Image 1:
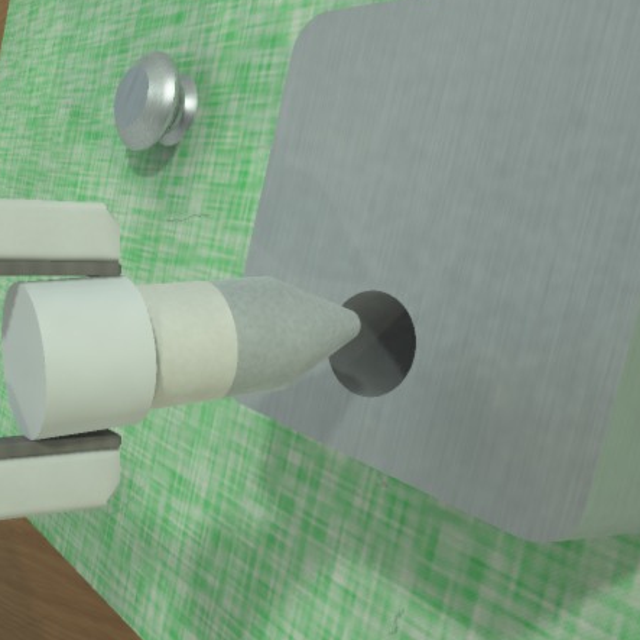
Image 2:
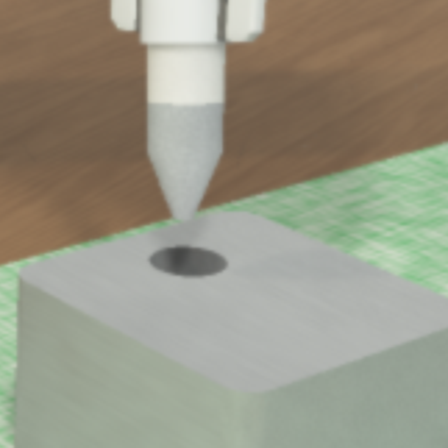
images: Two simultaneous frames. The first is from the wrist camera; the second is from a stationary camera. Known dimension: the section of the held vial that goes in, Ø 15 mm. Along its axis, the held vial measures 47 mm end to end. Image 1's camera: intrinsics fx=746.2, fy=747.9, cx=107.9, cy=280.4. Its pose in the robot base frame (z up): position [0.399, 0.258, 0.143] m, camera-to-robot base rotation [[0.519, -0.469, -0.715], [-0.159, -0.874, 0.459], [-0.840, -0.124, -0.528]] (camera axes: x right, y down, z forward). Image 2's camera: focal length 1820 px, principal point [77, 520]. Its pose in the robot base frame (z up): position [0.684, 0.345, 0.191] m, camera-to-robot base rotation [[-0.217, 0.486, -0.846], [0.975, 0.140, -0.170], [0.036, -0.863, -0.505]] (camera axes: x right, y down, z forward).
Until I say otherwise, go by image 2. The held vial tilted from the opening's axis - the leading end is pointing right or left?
right
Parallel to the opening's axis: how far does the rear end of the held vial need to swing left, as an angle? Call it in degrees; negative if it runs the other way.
-3
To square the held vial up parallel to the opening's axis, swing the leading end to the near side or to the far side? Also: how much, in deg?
far side, 14°
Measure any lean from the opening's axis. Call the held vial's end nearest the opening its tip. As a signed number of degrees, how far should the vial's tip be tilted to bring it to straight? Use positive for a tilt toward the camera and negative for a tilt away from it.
-14°
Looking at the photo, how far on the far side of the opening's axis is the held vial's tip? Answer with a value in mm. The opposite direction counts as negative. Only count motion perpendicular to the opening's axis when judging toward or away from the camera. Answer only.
-6
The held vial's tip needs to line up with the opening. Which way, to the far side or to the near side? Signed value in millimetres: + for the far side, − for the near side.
6
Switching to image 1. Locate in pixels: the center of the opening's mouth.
[369, 343]
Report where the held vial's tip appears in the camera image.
[350, 324]
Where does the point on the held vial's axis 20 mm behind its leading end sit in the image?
[226, 337]
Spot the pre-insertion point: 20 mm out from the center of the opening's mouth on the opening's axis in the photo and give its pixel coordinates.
[274, 331]
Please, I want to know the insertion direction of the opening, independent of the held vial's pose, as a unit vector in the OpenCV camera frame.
[0.84, 0.12, 0.53]
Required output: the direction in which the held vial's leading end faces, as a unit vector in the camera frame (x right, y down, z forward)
[0.92, -0.07, 0.38]
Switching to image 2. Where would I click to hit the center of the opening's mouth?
[188, 261]
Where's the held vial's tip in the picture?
[183, 219]
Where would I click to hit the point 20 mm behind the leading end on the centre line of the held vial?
[185, 117]
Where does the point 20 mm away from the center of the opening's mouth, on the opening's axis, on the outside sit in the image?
[195, 168]
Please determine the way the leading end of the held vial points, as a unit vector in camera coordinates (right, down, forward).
[0.00, 0.96, 0.27]
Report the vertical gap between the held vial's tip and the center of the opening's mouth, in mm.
11 mm
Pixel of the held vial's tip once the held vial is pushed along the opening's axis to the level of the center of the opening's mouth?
[179, 271]
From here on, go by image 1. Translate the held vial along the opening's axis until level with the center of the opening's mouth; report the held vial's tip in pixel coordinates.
[402, 331]
